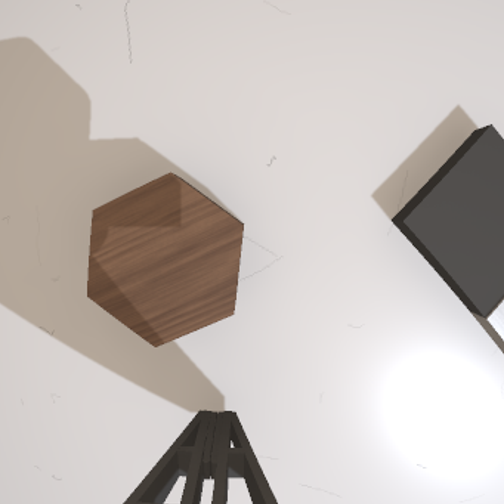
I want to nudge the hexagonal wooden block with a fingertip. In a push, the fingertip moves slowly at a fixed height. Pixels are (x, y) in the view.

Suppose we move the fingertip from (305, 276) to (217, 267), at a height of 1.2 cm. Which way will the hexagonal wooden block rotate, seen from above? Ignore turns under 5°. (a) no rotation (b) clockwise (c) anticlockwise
a
